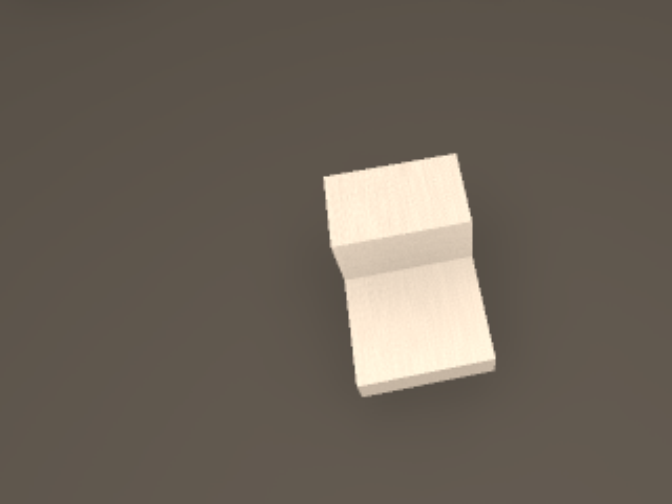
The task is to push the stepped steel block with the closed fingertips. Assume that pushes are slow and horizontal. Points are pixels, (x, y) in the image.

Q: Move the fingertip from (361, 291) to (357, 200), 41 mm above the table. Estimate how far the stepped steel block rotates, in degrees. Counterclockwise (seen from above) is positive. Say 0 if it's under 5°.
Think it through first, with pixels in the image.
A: In the image, it goes mostly up.
The center of mass is at (406, 257). Projected to the push's height, it's at (401, 231).
The push's line passes left of the center of mass.
Pushing up, left of the center of mass, turns it clockwise.
Answer: -34
